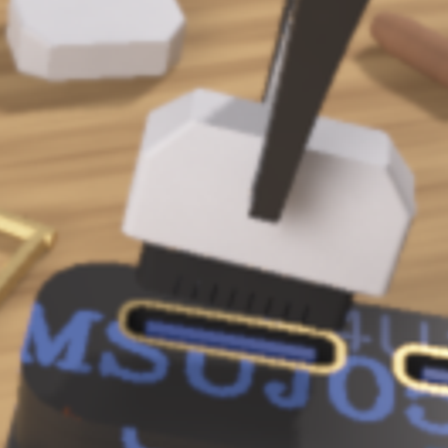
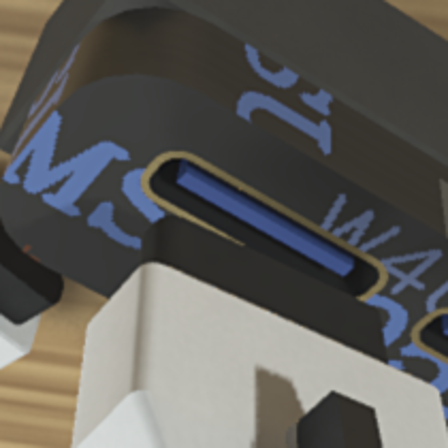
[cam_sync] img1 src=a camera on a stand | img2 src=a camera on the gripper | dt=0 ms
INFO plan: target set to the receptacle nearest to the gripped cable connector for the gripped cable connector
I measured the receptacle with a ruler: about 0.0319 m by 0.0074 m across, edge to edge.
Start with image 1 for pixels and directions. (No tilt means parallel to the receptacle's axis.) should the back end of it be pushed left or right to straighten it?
left
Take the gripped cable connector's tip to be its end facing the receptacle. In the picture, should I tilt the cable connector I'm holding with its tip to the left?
No
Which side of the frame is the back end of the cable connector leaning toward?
Right
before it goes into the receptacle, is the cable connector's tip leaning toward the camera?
yes
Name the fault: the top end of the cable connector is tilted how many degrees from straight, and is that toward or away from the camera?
3.4 degrees away from the camera
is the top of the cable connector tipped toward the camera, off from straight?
no
